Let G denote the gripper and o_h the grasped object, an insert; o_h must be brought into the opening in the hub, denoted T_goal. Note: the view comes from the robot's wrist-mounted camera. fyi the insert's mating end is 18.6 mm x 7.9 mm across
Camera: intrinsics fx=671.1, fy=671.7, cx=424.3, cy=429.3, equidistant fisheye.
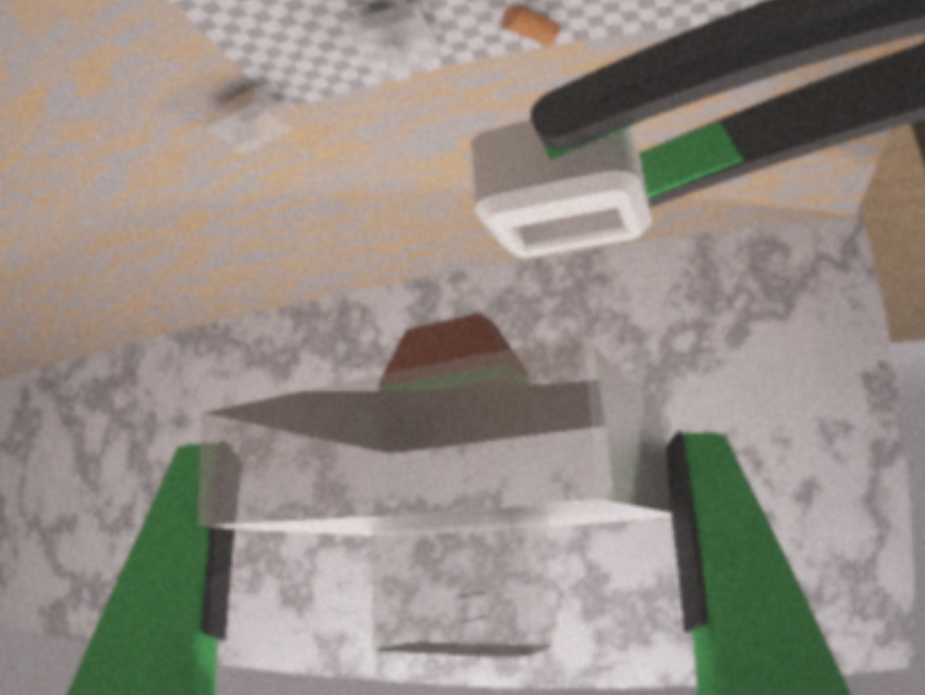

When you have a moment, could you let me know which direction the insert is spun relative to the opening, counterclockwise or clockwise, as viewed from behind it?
Counterclockwise

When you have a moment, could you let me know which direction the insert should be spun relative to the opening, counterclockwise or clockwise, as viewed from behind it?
Clockwise

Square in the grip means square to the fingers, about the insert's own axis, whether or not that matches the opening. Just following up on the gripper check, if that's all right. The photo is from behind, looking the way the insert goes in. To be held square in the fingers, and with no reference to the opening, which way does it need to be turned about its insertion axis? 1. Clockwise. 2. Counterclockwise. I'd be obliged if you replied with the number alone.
1

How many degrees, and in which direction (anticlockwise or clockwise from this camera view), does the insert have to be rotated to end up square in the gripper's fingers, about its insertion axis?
28°, clockwise

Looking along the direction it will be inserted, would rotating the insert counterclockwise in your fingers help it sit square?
No

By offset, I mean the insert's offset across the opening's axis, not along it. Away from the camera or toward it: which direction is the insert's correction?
Away from the camera.

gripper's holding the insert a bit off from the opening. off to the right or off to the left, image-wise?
to the left

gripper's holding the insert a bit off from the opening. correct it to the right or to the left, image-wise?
to the right

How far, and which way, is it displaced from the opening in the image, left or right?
19.5 mm left
